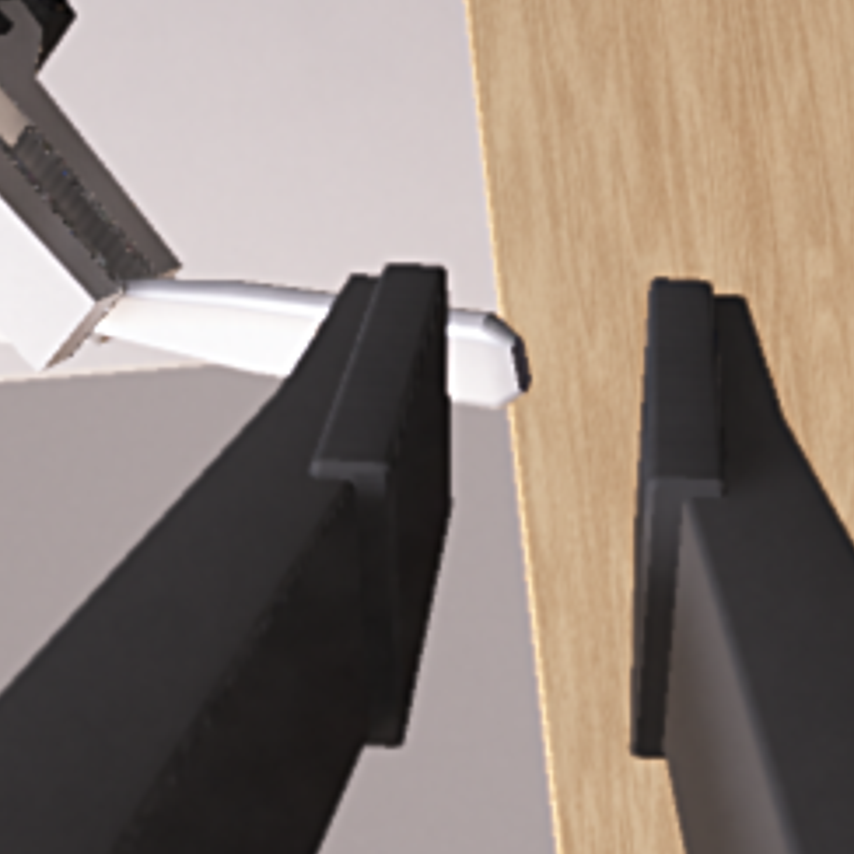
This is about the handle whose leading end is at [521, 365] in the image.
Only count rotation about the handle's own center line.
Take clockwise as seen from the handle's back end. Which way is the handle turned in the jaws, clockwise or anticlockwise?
clockwise

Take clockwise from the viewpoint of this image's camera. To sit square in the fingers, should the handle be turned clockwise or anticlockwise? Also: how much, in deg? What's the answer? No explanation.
11 degrees clockwise

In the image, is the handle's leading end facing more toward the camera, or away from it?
toward

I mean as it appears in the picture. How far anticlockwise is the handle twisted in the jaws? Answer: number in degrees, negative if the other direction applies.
11
